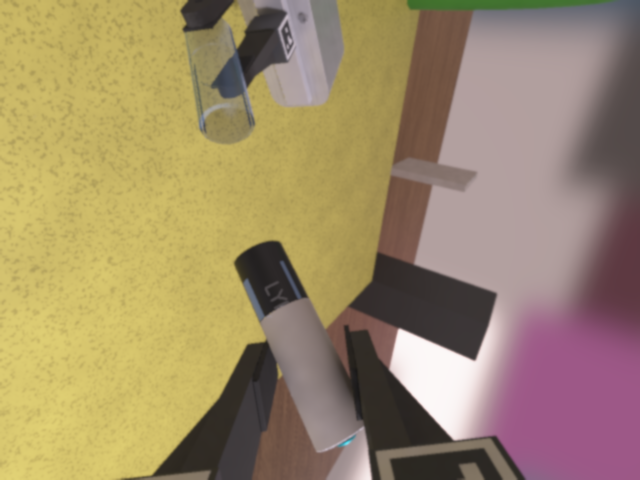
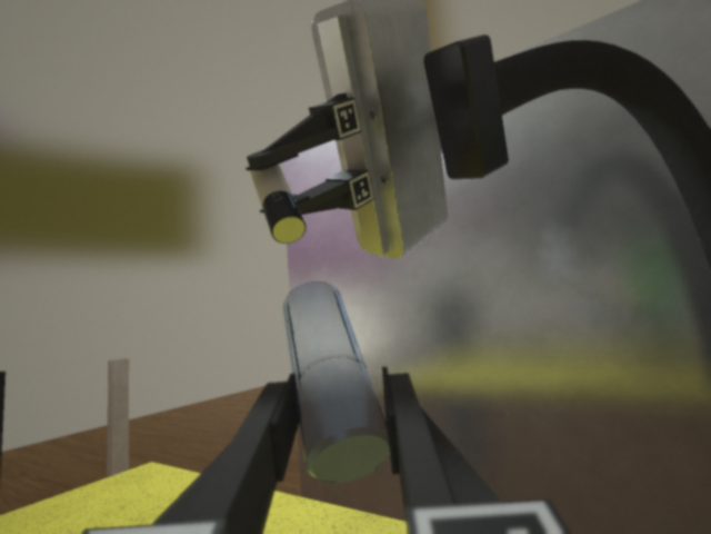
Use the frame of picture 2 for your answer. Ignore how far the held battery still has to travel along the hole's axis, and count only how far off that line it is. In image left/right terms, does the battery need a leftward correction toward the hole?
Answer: No
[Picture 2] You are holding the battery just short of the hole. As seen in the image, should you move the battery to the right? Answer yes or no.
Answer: Yes
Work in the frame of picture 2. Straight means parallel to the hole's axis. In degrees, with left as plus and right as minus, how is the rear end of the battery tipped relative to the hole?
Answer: +6°
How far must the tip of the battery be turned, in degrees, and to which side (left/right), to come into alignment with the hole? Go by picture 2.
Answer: 6 degrees, left
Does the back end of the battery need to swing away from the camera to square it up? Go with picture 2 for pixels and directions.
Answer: Yes
